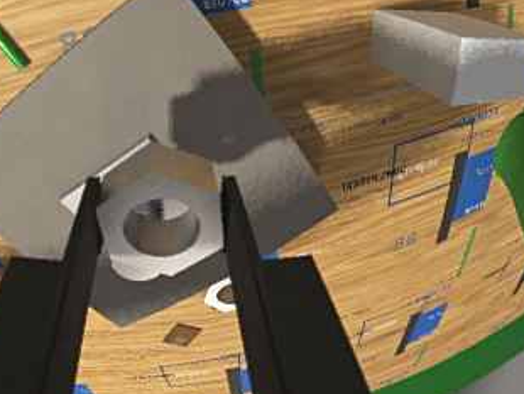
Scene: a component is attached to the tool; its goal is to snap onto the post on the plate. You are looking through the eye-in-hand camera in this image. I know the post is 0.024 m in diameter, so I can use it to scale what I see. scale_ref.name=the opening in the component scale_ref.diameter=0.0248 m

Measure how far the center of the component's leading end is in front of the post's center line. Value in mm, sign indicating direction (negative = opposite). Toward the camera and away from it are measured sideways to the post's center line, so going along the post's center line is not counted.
39.9

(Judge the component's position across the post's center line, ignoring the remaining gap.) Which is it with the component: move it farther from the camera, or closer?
Move it farther from the camera, 39.9 mm.

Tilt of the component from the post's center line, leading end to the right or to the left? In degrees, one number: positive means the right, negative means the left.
0

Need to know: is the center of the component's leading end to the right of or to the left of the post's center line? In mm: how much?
right, 8.1 mm

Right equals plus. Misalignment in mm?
8.1 mm
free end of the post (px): [137, 264]
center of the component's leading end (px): [161, 193]
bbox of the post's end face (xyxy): [112, 246, 163, 280]
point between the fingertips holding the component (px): [161, 204]
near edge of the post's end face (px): [138, 246]
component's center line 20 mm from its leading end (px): [161, 229]
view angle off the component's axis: 35°
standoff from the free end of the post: 2.6 mm
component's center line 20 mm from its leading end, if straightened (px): [161, 229]
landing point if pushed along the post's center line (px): [161, 189]
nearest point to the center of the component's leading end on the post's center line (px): [137, 268]
